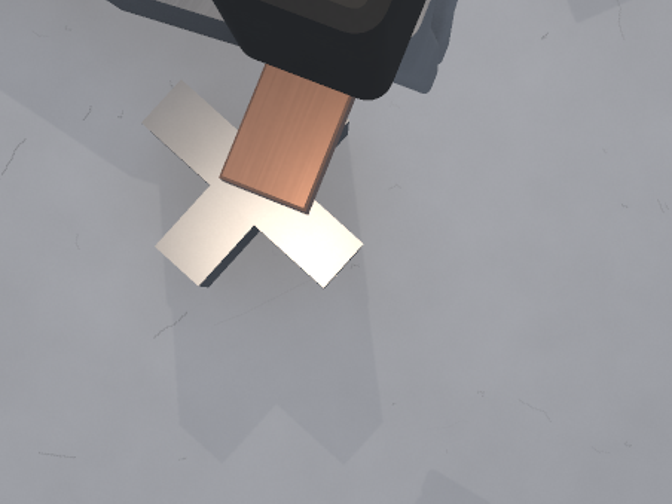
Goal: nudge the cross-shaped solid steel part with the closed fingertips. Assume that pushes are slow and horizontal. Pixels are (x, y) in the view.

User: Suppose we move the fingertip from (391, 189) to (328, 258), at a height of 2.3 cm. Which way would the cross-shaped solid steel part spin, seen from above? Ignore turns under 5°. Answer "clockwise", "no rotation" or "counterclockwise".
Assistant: clockwise
